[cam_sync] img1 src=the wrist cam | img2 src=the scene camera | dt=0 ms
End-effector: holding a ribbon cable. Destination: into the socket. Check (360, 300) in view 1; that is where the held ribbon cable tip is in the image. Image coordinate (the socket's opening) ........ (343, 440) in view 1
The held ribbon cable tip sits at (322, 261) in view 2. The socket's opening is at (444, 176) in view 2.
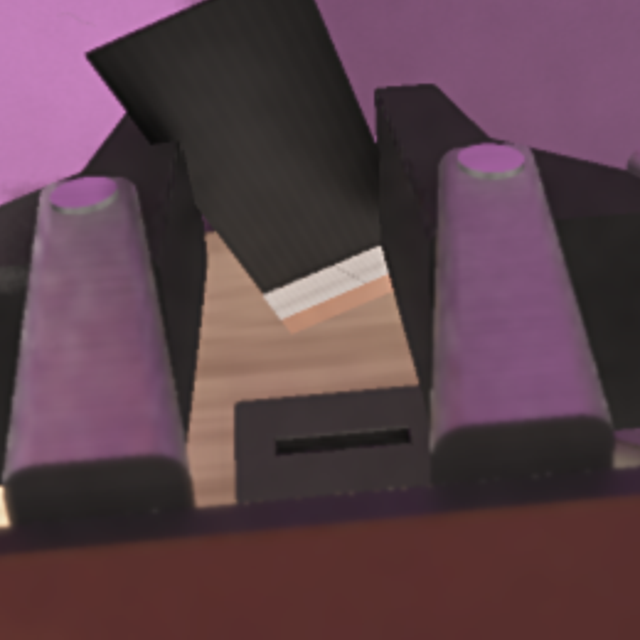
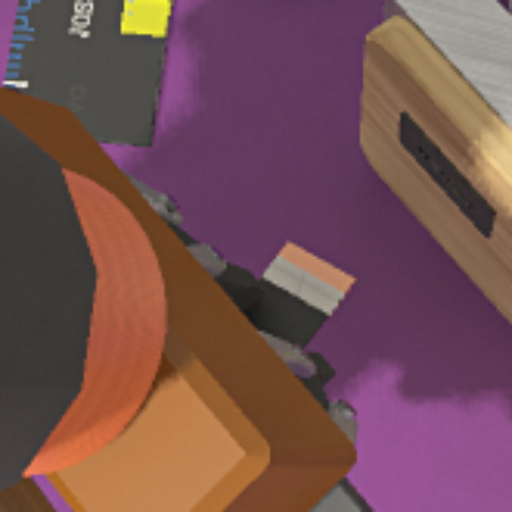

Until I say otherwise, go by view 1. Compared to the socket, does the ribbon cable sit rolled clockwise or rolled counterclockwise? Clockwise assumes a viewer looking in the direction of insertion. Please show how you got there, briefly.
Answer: Across its leading end, its midline runs from (290, 330) to (430, 270)
Matched to the socket, that would run from (288, 317) to (434, 284)
So it's rolled about 11° counterclockwise
So: Counterclockwise
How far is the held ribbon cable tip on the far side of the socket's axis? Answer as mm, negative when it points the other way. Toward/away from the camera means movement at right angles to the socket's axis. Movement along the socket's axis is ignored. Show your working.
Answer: View 1: leading end at (360, 300), socket at (343, 440)
View 2: leading end at (322, 261), socket at (444, 176)
Let g be the gap along the axis, d the offset away from view 1's camera, and s the offset to the right in view 1
s ≈ 1.9 mm
In view 1 it looks 15.2 mm out along the axis: 0.32 g + 0.95 d - 0.02 s = 15.2
In view 2 it looks 32.2 mm out along the axis: 0.95 g + 0.31 d + 0.06 s = 32.2
Solving: g = 32.1 mm, d = 5.2 mm
So: 5.2
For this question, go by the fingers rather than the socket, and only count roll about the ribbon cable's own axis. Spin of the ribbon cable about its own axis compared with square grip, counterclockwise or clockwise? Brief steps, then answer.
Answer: Across its leading end, its midline runs from (290, 330) to (430, 270)
Square in the fingers, that would run from (288, 317) to (434, 283)
So it's rolled about 11° counterclockwise
So: Counterclockwise
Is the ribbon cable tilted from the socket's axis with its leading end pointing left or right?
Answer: Right
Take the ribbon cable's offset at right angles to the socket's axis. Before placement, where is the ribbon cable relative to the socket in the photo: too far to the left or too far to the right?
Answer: It's too far to the right.
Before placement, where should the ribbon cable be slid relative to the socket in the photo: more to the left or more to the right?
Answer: It should be slid more to the left.
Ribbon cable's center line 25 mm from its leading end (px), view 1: (294, 186)
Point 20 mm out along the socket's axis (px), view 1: (343, 384)
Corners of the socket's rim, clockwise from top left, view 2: (416, 143), (472, 205), (472, 209), (416, 147)
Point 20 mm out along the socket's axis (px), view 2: (373, 228)
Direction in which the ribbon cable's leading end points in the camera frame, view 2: [0.56, -0.76, 0.34]
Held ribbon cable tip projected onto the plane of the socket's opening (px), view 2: (435, 177)
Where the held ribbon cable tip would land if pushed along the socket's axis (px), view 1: (356, 404)
